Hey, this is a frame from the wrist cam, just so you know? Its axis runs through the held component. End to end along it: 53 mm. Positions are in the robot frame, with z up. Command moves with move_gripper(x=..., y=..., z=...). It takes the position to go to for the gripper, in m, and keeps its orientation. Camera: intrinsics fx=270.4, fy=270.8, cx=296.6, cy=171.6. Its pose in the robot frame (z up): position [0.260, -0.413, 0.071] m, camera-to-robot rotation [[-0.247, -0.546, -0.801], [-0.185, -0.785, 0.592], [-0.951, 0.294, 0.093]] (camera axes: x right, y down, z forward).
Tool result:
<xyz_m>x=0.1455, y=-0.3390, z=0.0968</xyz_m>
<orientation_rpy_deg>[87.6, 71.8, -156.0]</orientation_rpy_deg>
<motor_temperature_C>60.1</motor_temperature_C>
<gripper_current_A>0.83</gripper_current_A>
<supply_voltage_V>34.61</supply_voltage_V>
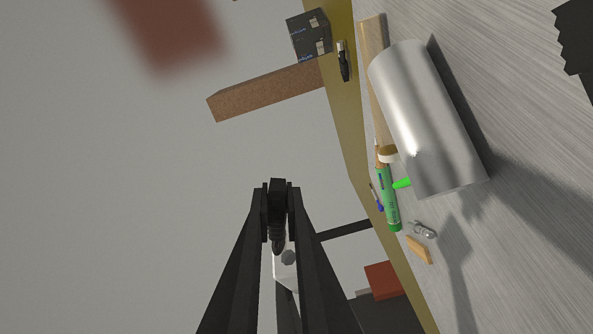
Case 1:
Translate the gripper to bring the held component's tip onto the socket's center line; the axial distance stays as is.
move_gripper(x=0.1455, y=-0.3413, z=0.0952)

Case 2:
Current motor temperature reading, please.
60.1 C

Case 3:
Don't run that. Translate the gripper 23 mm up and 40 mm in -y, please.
move_gripper(x=0.1455, y=-0.3790, z=0.1198)
